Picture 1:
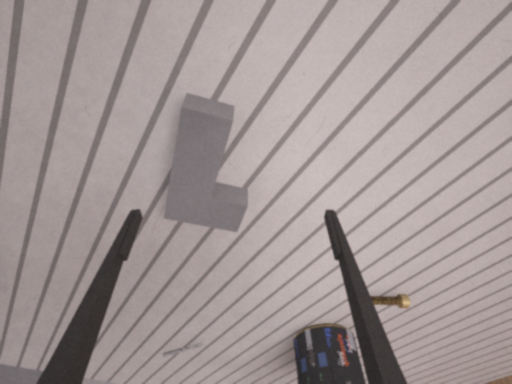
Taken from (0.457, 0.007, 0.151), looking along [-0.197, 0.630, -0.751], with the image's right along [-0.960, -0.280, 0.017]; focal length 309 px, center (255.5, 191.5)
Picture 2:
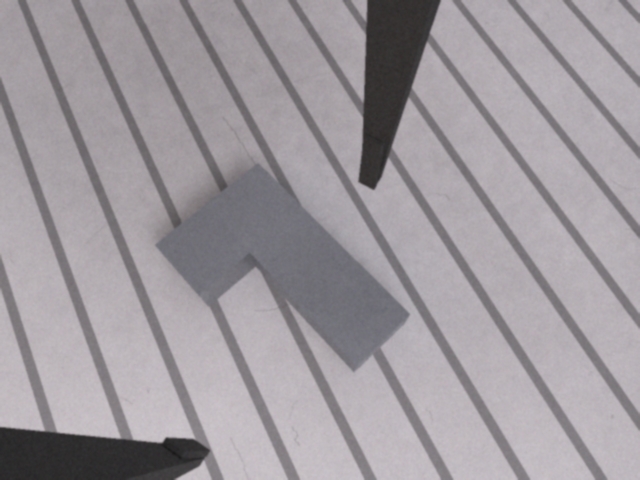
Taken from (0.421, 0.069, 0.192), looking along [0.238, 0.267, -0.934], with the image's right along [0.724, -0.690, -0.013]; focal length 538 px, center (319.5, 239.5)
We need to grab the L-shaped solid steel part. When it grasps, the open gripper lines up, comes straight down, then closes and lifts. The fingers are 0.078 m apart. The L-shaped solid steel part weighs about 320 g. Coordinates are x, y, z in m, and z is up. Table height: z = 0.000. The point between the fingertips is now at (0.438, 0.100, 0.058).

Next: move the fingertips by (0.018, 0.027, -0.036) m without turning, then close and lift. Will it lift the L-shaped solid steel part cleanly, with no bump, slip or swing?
No

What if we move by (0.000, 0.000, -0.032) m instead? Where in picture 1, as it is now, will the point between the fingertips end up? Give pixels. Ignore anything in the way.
(236, 167)

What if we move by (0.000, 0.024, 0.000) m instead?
(221, 247)

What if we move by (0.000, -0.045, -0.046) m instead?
(261, 70)

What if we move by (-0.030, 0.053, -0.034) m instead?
(262, 240)
